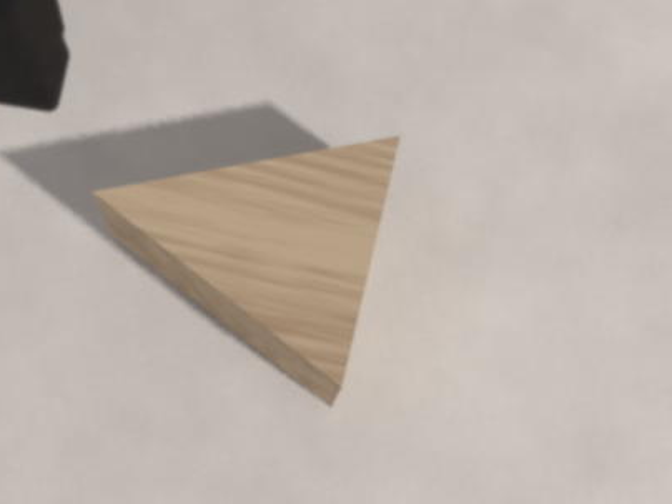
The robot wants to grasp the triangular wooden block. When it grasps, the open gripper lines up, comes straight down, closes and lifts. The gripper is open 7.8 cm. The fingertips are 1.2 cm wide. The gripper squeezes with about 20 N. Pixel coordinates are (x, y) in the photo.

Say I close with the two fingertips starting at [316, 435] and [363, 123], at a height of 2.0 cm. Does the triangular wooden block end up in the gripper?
Yes.
